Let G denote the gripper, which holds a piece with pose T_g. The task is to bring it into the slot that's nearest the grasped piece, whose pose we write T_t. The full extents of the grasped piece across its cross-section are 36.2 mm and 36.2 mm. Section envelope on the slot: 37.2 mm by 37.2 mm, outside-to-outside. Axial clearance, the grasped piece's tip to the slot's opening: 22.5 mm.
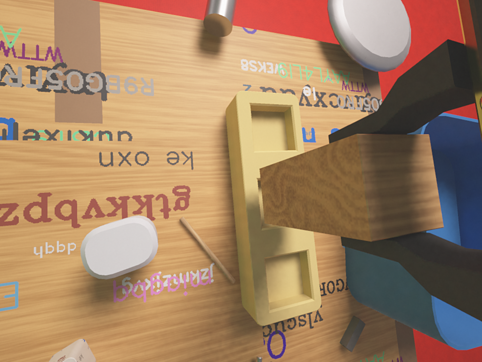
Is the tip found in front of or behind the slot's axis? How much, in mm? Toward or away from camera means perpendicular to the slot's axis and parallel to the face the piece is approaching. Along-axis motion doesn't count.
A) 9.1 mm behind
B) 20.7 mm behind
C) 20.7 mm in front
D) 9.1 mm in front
D

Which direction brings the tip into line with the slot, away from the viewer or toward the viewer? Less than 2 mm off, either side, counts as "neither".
Away

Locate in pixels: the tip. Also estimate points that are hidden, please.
(285, 193)

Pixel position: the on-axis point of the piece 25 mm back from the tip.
(307, 191)

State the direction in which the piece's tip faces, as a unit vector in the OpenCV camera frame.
[-0.32, 0.11, 0.94]

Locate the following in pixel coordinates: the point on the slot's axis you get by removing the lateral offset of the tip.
(297, 201)

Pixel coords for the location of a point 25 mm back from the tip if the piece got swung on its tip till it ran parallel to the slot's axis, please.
(307, 191)

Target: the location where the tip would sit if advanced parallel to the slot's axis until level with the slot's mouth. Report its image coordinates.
(270, 194)
